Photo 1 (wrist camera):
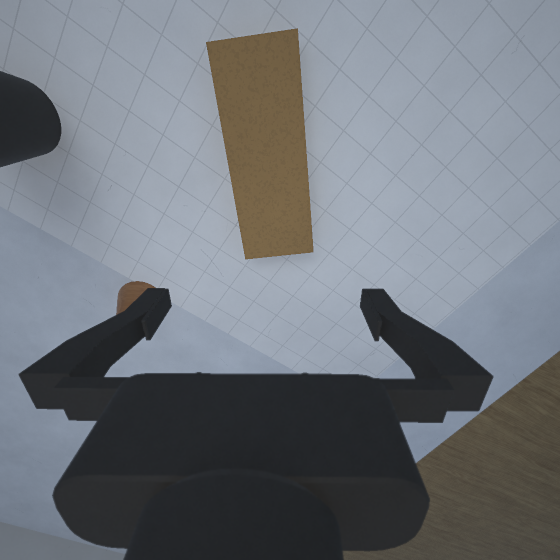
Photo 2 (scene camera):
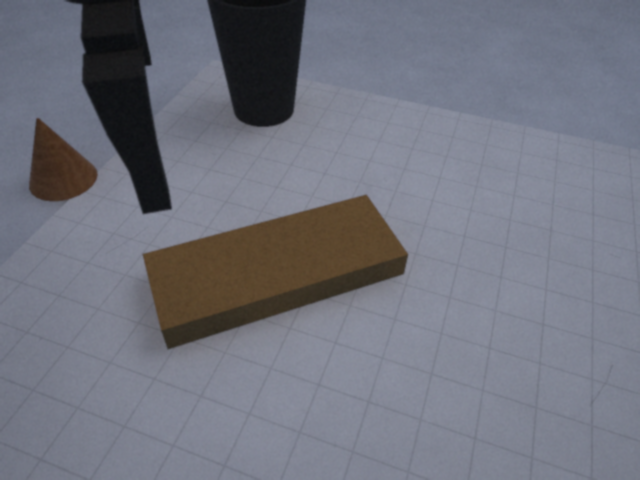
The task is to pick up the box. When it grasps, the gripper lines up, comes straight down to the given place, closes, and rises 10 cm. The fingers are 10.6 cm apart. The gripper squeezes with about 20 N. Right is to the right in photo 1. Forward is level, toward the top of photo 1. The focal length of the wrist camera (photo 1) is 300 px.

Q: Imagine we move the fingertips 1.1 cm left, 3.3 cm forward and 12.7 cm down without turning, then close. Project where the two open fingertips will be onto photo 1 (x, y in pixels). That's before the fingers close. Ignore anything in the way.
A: [200, 192] and [320, 192]

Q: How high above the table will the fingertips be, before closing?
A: 1.1 cm

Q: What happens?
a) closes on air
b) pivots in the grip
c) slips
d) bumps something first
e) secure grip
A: e

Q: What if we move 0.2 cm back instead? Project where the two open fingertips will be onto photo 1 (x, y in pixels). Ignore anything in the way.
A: [171, 299] and [360, 300]

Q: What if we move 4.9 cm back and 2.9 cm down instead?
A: [195, 336] and [343, 337]

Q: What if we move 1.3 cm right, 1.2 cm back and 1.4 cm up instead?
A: [189, 329] and [387, 330]

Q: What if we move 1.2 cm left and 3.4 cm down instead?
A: [169, 271] and [330, 271]

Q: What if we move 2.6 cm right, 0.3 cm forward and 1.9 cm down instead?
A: [222, 276] and [396, 276]

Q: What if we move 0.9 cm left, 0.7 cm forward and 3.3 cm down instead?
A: [172, 262] and [336, 262]

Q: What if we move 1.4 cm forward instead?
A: [166, 273] and [363, 273]

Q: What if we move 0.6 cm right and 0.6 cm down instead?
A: [184, 291] and [368, 291]
